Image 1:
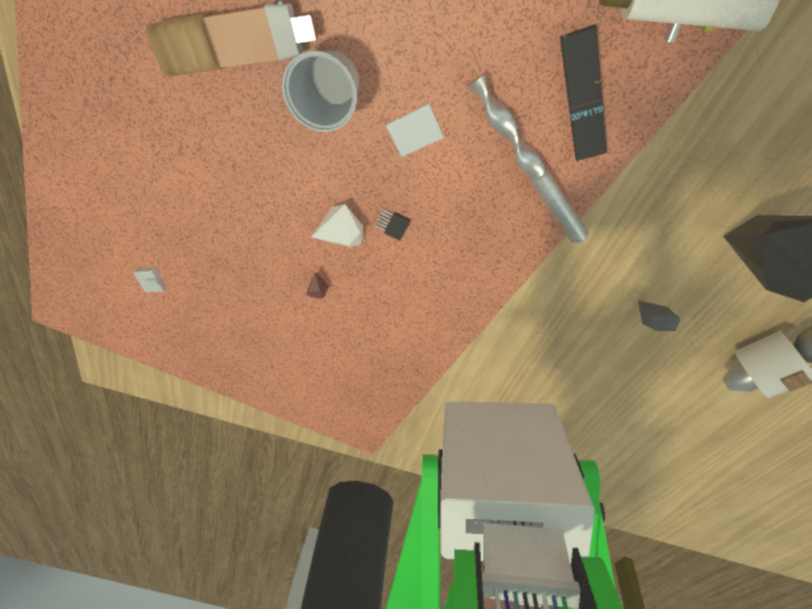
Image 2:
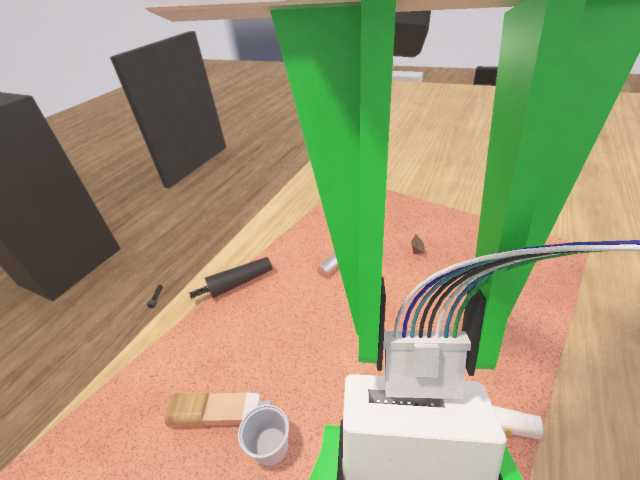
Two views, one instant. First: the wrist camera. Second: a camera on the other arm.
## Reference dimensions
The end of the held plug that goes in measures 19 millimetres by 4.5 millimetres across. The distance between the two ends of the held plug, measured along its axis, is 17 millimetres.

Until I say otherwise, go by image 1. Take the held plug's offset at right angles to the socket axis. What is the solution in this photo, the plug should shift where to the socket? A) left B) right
A
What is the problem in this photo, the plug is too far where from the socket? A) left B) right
B
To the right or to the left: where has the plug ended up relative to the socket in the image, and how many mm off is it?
To the right, 4 mm
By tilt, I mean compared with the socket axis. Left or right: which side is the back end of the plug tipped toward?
Left
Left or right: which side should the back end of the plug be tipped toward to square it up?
Right
